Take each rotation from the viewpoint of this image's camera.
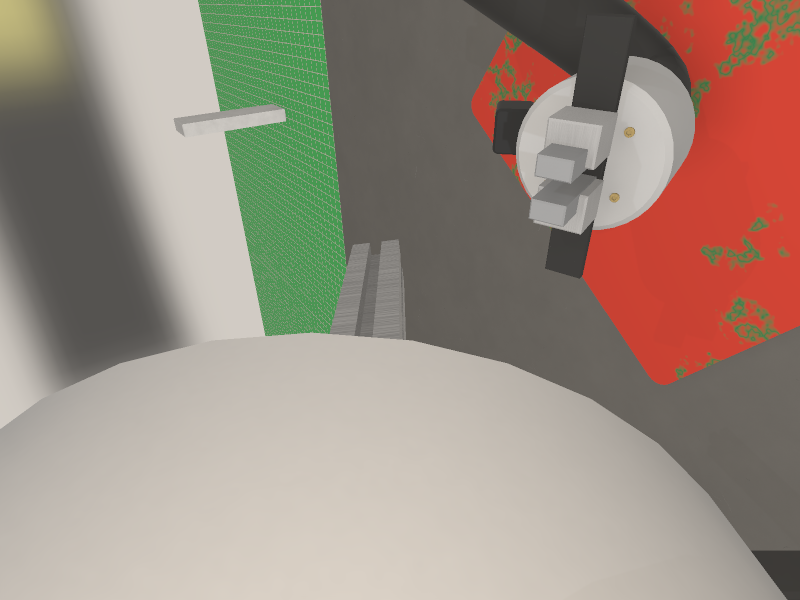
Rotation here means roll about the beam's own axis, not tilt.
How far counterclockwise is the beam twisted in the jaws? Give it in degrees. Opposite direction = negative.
7
